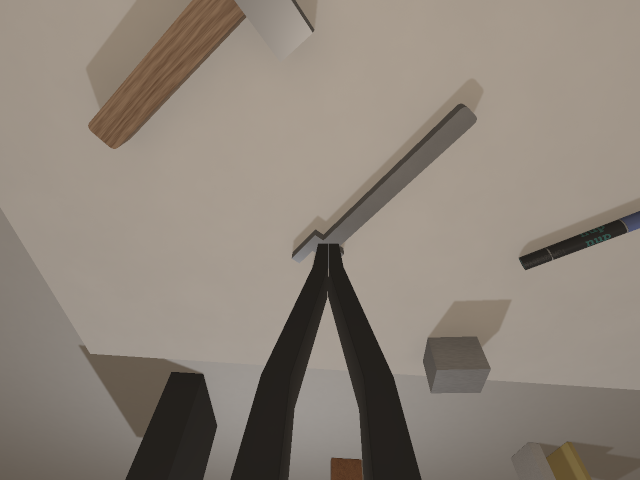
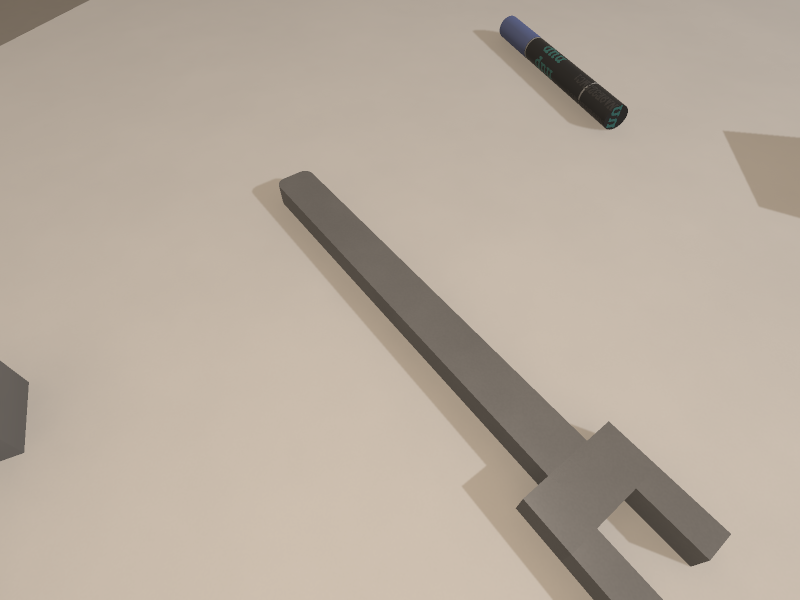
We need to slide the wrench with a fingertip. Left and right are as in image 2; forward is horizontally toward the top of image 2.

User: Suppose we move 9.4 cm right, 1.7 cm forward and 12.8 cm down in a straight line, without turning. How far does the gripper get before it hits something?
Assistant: All the way
